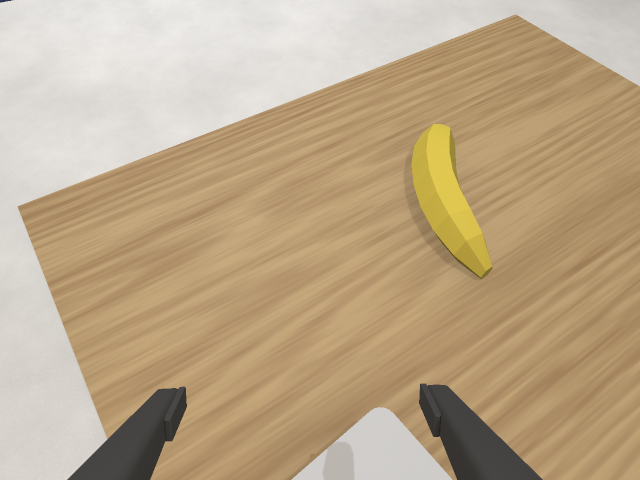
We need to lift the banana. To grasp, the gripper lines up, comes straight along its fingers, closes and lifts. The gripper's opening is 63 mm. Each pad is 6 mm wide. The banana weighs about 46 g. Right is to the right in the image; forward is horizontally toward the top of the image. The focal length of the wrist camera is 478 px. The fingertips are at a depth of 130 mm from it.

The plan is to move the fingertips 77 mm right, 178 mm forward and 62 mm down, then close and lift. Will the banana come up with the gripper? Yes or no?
No
